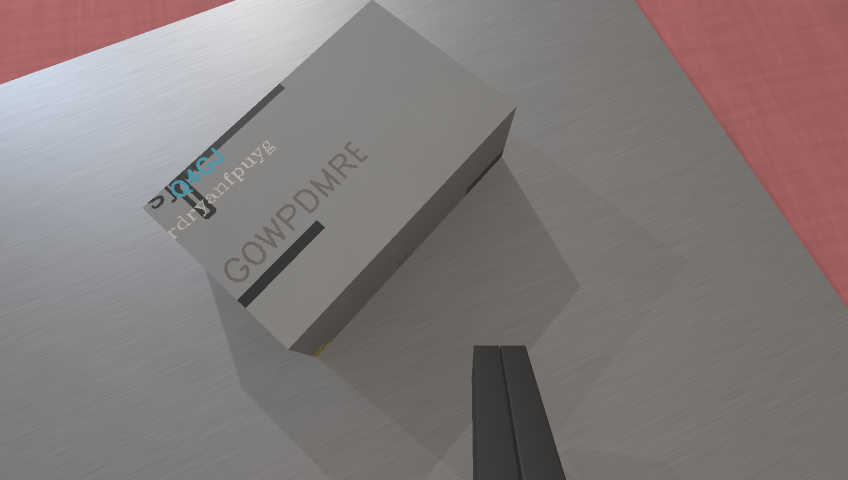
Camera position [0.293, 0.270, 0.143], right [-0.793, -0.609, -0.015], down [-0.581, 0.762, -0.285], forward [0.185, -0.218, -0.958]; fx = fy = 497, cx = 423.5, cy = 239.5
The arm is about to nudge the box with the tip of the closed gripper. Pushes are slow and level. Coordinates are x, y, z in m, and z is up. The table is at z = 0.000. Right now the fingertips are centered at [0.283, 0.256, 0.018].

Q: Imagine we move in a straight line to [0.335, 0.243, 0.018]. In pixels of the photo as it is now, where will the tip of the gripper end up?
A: [367, 203]

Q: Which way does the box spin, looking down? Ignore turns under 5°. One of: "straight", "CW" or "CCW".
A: straight

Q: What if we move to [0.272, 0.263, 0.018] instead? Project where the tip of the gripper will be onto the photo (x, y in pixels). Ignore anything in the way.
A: [517, 420]
